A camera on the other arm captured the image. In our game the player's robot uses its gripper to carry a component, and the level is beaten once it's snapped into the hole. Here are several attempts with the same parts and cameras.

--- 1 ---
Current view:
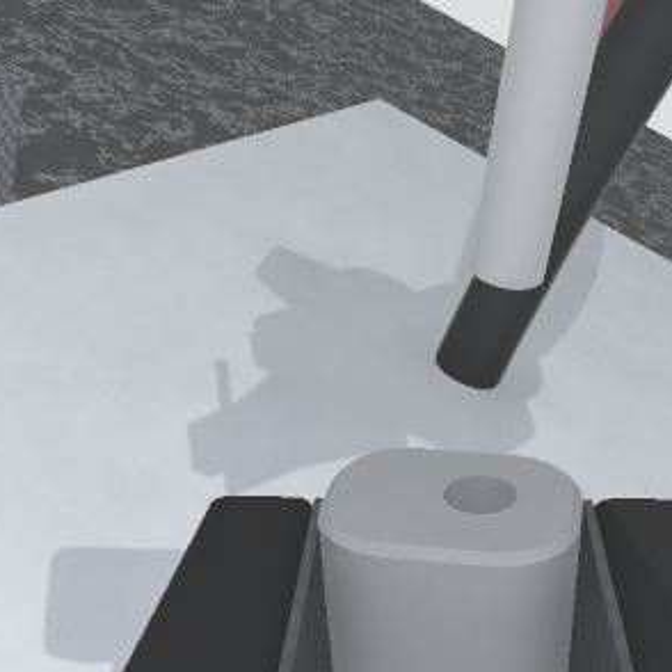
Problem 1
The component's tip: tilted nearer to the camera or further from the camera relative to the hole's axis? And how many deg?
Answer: 6.3 degrees further
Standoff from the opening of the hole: 15.4 mm

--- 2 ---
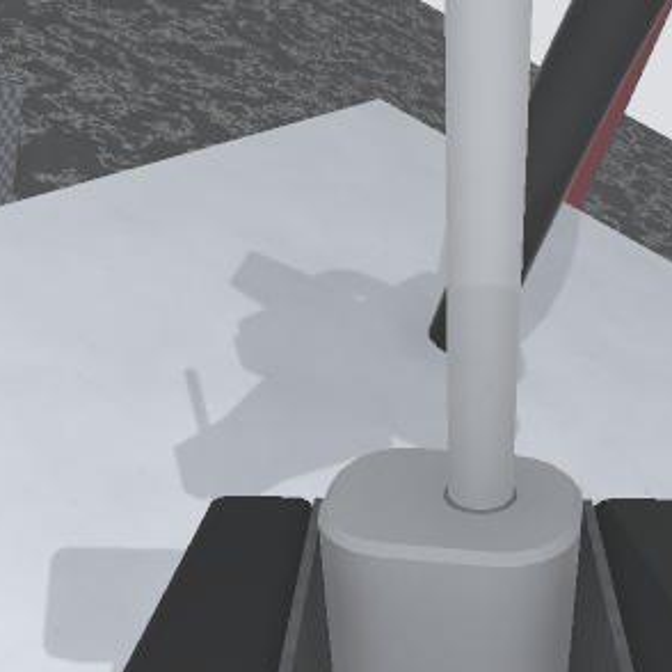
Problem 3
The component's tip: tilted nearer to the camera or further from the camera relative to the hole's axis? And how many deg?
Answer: 0.0 degrees
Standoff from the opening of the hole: 0.2 mm

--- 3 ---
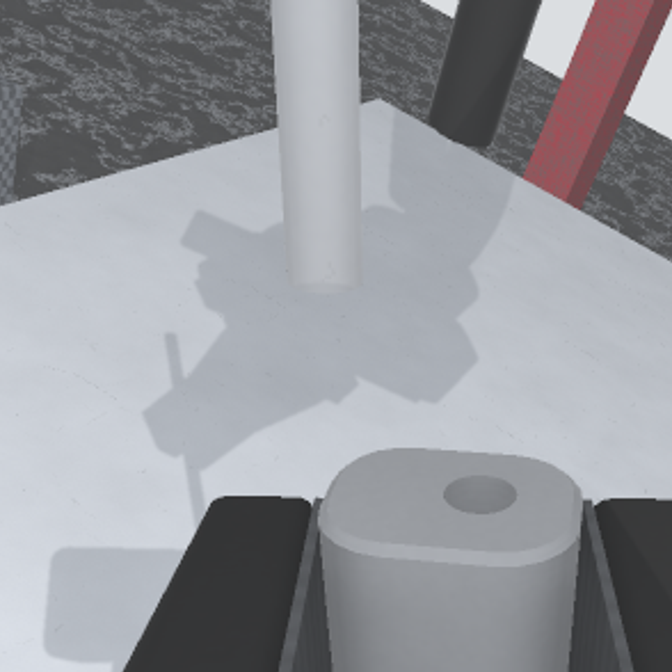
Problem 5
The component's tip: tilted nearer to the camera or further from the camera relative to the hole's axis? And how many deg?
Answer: 3.4 degrees nearer
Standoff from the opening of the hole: 14.7 mm

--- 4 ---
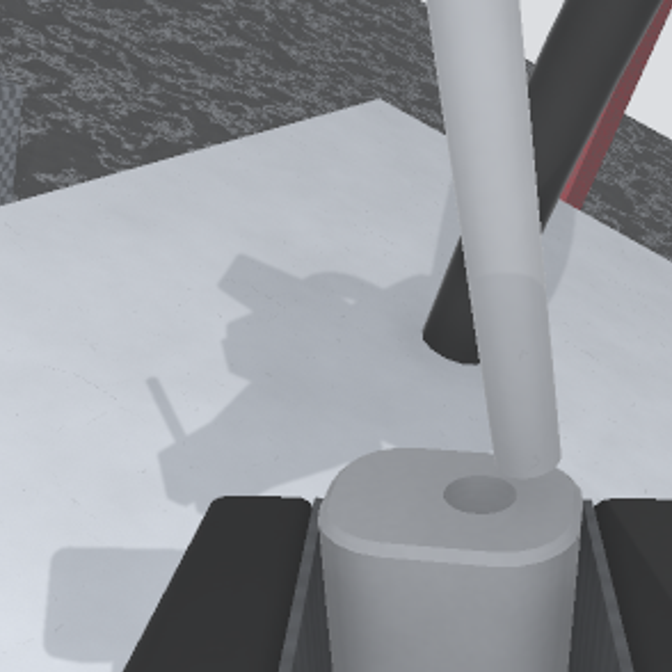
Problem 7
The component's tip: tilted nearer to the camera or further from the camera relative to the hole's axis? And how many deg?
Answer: 7.1 degrees further
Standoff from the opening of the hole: 2.9 mm

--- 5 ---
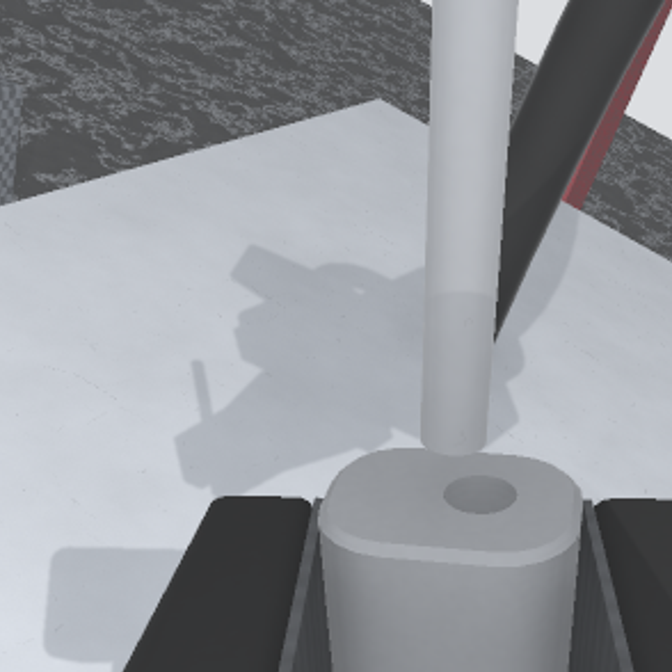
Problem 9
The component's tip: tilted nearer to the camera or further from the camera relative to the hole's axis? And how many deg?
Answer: 0.6 degrees nearer
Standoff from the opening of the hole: 3.6 mm

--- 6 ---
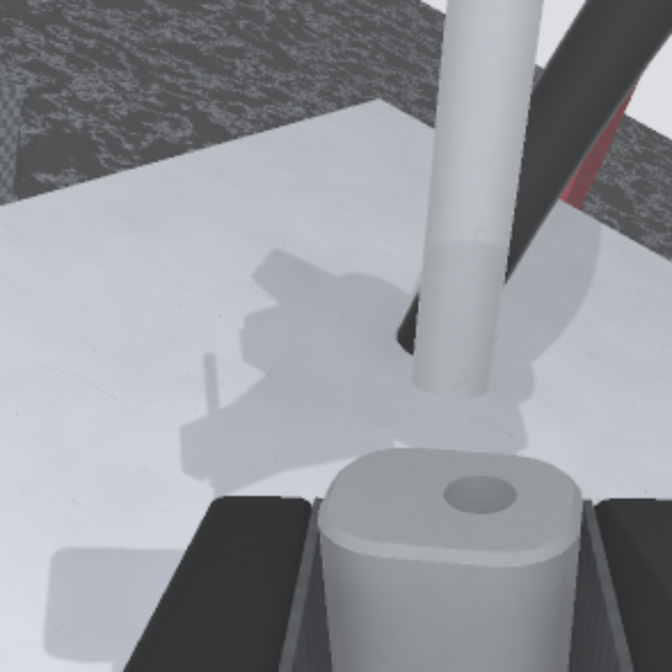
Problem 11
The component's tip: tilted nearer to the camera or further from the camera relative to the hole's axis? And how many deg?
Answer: 3.1 degrees nearer
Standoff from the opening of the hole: 11.3 mm
